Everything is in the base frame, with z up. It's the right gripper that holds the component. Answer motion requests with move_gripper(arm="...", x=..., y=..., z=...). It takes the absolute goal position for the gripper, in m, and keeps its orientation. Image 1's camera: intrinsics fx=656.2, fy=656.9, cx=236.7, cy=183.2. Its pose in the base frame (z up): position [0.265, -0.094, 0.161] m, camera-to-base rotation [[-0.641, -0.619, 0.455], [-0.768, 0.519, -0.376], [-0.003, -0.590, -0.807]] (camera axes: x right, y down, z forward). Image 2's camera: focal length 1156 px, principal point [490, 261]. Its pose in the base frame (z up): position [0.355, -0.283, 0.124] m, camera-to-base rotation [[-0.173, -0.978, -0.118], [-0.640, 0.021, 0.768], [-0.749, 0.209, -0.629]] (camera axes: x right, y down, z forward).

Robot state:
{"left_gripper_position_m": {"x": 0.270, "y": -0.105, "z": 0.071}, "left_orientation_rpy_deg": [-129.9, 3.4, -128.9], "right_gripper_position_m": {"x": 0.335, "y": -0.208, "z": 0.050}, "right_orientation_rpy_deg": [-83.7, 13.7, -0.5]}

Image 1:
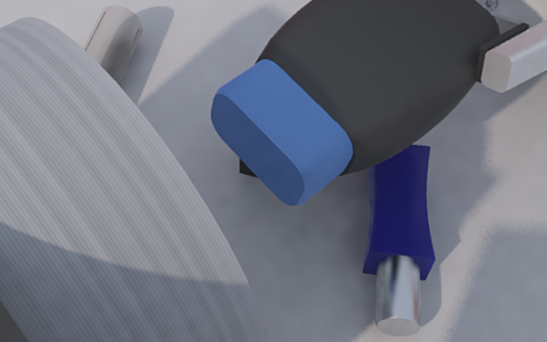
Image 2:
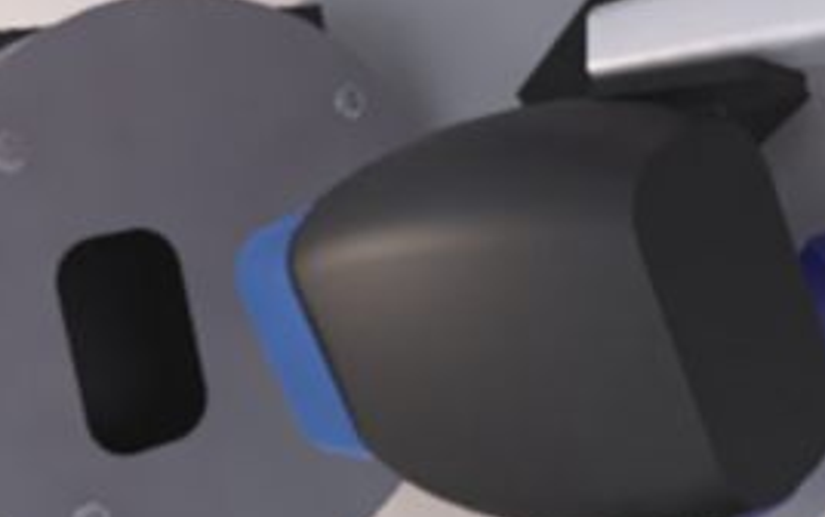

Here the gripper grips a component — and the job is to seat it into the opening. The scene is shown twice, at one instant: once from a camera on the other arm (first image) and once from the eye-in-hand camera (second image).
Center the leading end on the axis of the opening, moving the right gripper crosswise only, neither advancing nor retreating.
move_gripper(arm="right", x=0.336, y=-0.208, z=0.062)

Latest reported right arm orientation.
[-83.7, 13.7, -0.5]
